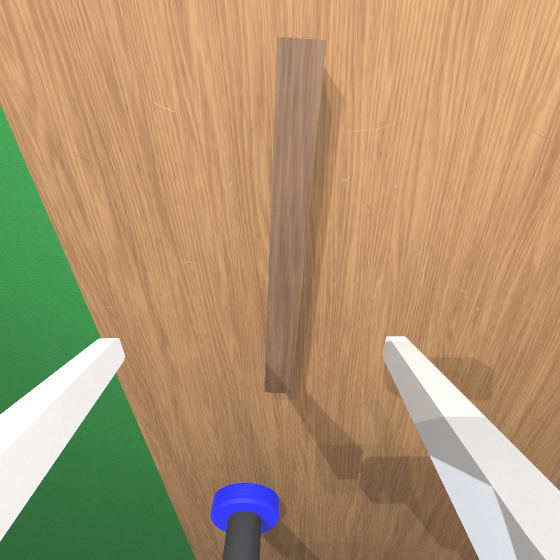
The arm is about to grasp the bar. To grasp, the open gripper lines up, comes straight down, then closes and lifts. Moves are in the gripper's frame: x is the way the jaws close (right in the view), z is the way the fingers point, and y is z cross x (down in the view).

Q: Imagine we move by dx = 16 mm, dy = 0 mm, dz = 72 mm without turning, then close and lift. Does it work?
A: No.

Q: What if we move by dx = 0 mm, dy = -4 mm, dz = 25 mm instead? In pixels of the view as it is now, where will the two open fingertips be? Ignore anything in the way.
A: [147, 307] and [366, 305]

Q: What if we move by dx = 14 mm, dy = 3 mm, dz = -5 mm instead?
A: [152, 361] and [421, 359]

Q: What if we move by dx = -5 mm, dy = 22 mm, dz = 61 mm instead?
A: [173, 312] and [336, 311]

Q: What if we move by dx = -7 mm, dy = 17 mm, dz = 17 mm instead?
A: [135, 351] and [351, 350]

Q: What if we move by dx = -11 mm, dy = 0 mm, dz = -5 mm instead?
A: [86, 356] and [362, 354]

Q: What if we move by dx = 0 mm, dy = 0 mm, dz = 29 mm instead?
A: [153, 308] and [363, 307]
